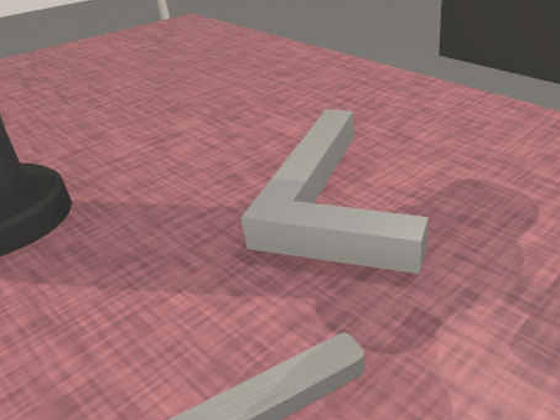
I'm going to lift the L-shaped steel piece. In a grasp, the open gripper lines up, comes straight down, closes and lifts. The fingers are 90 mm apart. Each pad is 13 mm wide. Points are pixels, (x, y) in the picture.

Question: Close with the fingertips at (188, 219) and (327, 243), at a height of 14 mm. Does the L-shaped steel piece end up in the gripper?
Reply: No
